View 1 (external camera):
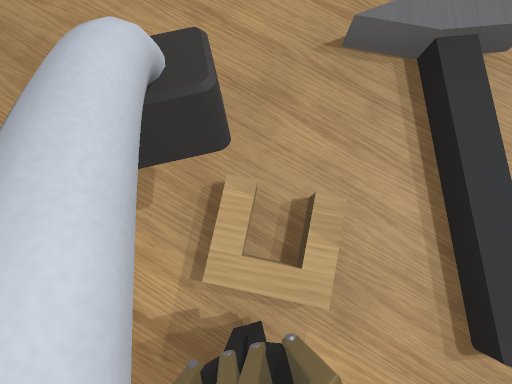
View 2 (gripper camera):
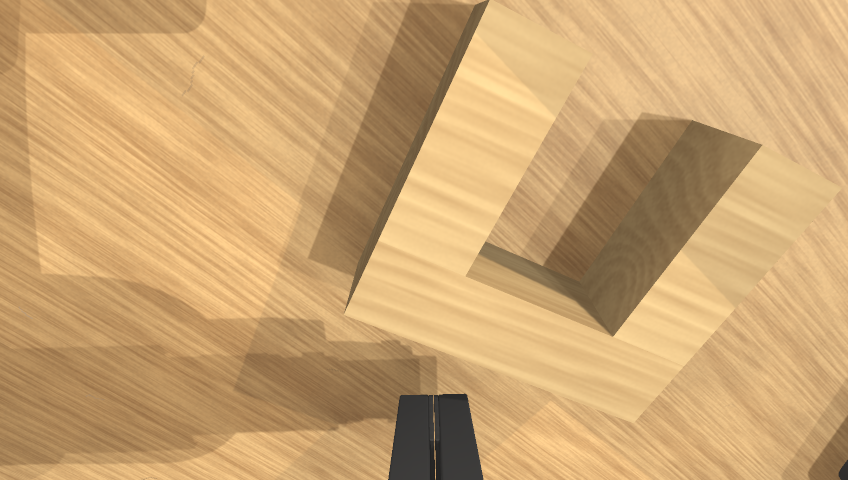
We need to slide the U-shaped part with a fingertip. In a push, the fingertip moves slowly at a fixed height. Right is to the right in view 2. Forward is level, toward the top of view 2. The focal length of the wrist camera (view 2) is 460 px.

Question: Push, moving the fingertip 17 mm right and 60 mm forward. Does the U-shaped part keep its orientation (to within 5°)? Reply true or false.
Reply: false

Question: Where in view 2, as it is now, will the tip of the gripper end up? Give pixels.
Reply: (519, 216)

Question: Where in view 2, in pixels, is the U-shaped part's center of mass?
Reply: (548, 249)

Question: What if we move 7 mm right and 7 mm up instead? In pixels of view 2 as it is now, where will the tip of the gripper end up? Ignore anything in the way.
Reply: (461, 448)

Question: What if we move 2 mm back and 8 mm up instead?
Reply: (434, 457)
